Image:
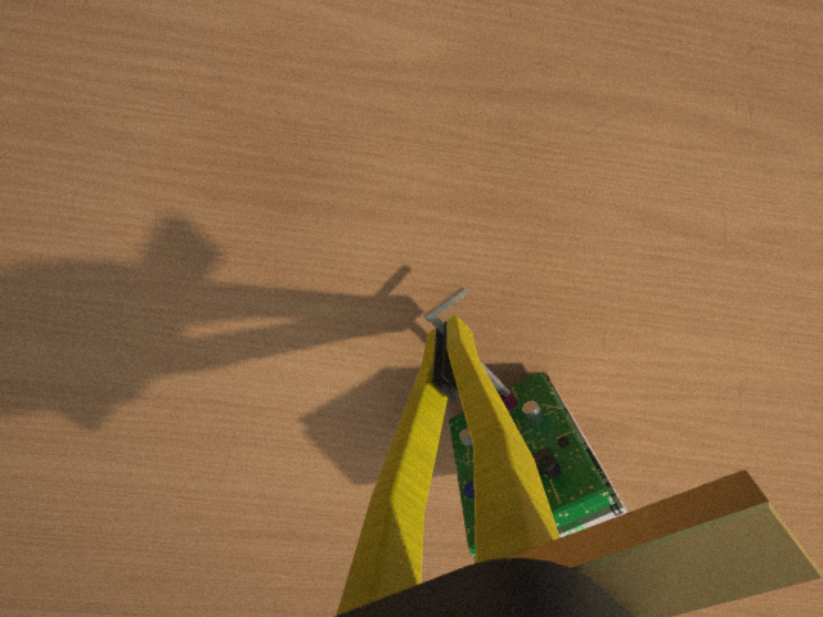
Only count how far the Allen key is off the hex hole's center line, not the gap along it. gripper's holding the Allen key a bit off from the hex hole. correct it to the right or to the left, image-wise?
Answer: to the left
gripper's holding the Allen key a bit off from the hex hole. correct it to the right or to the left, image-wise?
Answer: to the left
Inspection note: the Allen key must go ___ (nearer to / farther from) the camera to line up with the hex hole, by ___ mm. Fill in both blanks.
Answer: Farther from, 3.3 mm
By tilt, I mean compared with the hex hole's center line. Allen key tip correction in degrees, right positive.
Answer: -9
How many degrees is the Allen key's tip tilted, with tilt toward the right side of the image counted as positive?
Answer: 9°
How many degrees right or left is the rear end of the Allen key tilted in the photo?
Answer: 9° left.
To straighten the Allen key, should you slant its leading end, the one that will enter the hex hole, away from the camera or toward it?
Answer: away
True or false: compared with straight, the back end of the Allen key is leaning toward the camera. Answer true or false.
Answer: false
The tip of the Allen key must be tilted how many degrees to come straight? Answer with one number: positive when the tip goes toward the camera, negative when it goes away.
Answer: -2°
